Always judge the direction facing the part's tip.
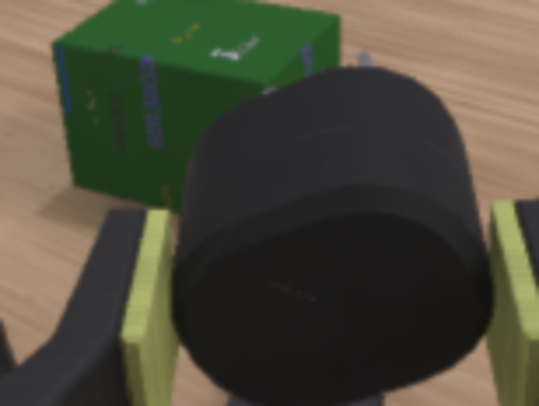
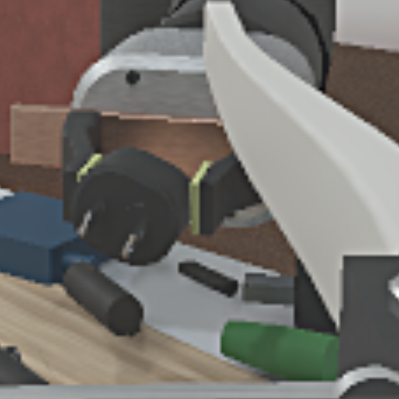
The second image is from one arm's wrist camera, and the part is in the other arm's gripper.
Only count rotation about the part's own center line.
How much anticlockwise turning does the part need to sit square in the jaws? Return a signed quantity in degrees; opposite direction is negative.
22

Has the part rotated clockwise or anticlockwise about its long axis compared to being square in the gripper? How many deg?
clockwise, 22°

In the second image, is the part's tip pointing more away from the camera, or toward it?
toward
